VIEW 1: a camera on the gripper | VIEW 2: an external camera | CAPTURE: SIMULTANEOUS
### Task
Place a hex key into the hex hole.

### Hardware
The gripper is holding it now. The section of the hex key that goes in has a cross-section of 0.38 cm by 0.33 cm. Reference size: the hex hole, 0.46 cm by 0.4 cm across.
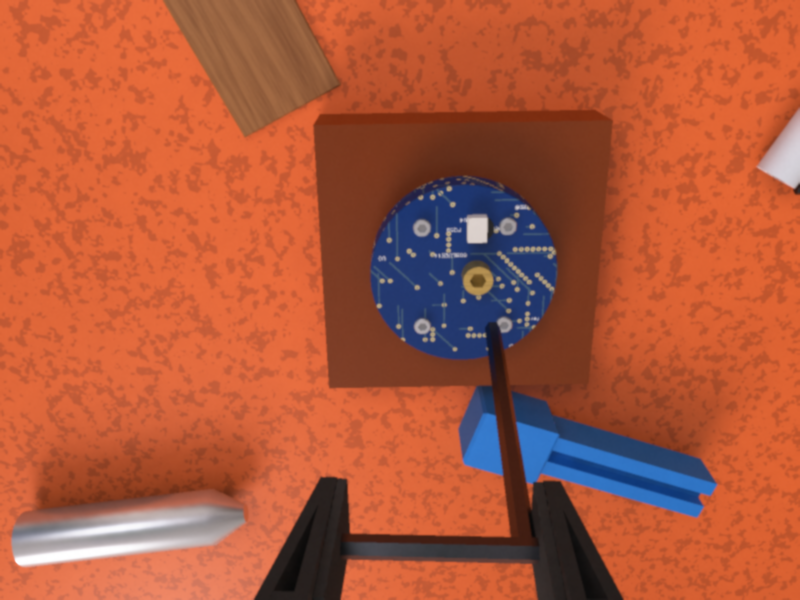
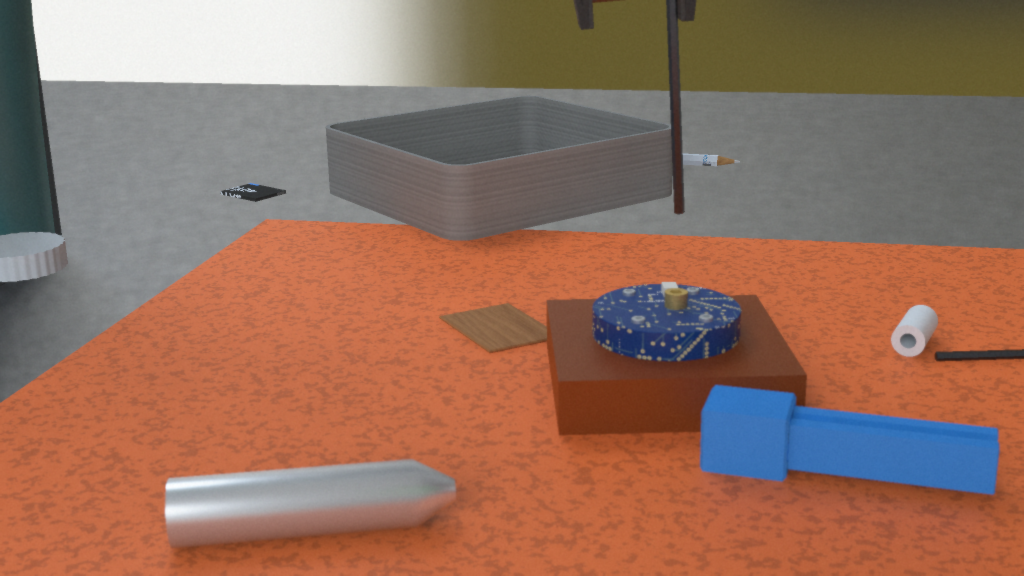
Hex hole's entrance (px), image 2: (676, 291)
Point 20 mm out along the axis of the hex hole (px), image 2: (677, 239)
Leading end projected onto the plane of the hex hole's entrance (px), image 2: (677, 292)
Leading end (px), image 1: (492, 327)
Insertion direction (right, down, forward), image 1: [-0.01, -0.38, 0.92]
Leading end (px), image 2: (679, 213)
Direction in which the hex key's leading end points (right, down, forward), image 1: [0.05, -0.38, 0.92]
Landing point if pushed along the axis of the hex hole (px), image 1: (479, 283)
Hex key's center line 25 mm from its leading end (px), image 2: (676, 144)
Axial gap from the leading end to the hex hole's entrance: 30 mm
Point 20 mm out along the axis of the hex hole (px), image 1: (486, 309)
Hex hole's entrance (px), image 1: (478, 281)
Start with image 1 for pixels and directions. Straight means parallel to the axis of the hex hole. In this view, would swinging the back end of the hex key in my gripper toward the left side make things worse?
Yes
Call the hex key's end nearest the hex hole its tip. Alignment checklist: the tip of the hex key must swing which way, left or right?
left
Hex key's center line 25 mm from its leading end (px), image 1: (499, 376)
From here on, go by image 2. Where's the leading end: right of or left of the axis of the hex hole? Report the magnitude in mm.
0 mm
